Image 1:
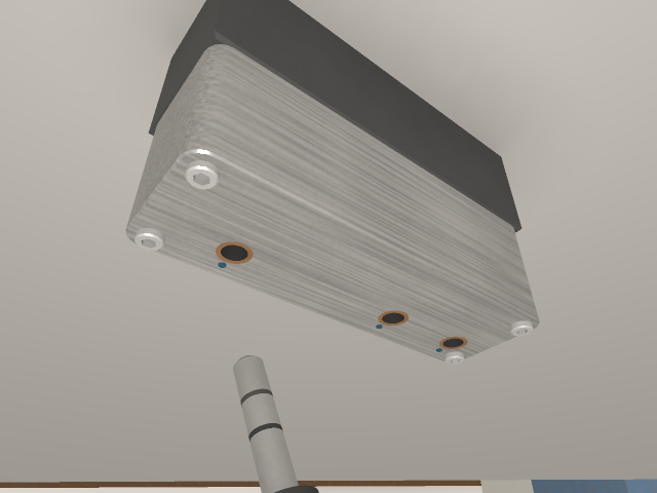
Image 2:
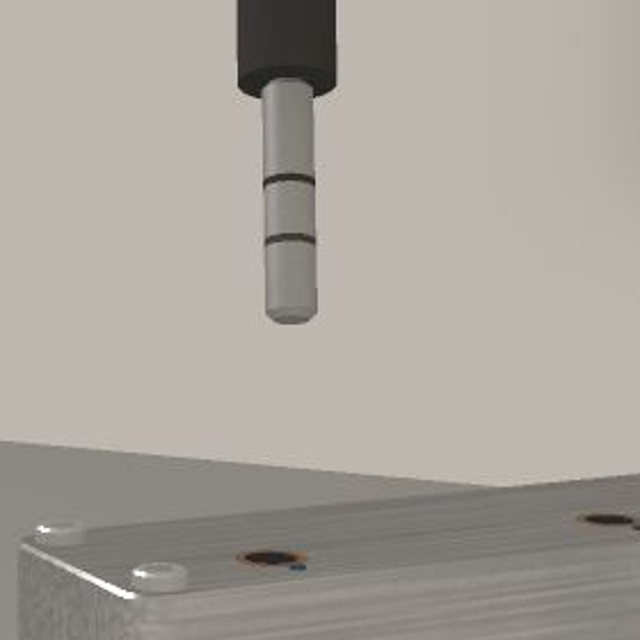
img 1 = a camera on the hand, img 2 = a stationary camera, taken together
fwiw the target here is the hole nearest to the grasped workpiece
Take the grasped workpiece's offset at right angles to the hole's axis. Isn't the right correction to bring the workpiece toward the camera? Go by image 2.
Yes
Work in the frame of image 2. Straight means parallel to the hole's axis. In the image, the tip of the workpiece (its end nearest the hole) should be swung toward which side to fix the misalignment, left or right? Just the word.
left
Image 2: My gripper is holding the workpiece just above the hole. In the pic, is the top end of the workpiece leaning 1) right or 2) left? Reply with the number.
2
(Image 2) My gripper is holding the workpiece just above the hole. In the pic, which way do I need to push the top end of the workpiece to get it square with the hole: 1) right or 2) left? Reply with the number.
1
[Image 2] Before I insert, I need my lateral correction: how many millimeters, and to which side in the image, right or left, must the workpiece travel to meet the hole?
1.8 mm, left
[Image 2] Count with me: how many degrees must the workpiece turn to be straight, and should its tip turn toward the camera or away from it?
21 degrees, away from the camera.
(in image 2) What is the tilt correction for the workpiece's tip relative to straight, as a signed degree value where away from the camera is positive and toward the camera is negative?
+21°
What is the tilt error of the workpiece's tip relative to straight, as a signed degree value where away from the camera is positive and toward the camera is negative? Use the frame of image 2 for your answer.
-21°
